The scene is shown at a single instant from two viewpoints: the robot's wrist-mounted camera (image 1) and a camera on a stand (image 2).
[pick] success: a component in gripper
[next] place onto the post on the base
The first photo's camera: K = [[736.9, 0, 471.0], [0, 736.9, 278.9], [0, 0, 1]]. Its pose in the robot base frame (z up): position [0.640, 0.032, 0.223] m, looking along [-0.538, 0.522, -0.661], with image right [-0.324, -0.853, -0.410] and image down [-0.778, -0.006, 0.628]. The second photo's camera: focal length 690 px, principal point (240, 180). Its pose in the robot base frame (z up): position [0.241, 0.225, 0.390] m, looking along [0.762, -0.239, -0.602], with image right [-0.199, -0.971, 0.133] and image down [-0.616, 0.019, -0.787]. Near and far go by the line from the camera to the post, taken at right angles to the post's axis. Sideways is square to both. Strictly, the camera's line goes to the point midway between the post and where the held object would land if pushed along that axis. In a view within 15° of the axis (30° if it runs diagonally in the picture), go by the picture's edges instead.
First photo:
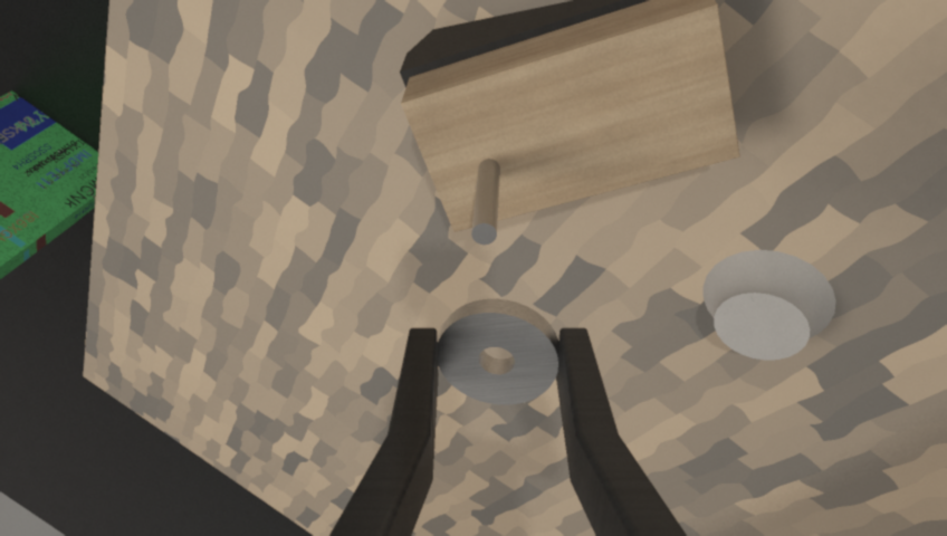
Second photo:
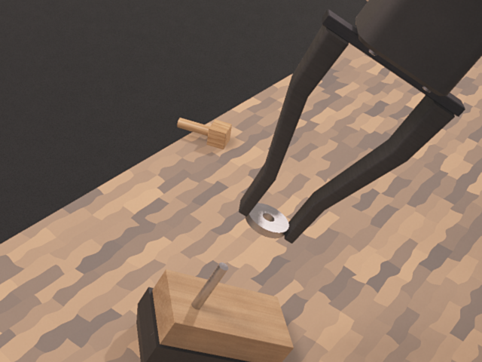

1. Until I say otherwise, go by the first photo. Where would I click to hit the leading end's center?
(499, 345)

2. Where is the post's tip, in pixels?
(484, 234)

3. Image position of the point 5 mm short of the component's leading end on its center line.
(496, 360)

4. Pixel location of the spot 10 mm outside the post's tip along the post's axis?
(482, 255)

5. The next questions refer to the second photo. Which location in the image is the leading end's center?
(265, 223)

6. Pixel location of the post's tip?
(223, 266)

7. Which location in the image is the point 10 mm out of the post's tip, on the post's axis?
(231, 255)

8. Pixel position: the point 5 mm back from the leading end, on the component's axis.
(268, 217)

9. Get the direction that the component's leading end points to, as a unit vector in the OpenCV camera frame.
[-0.40, 0.78, 0.49]

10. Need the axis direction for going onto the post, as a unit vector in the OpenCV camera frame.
[-0.49, 0.74, 0.47]

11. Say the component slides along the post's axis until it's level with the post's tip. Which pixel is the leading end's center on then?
(230, 271)

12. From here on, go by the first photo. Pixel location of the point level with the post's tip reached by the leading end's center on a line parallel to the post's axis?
(503, 240)

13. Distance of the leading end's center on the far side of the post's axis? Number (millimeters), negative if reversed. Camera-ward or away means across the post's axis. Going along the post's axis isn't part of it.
1.8

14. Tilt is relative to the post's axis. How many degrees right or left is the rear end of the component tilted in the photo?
6° left.

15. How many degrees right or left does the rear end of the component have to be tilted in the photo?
6° right.

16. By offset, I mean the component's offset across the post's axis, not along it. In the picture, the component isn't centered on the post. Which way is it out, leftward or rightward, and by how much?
Rightward, 5.3 mm

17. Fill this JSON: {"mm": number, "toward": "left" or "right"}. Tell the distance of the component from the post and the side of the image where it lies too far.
{"mm": 5.3, "toward": "right"}
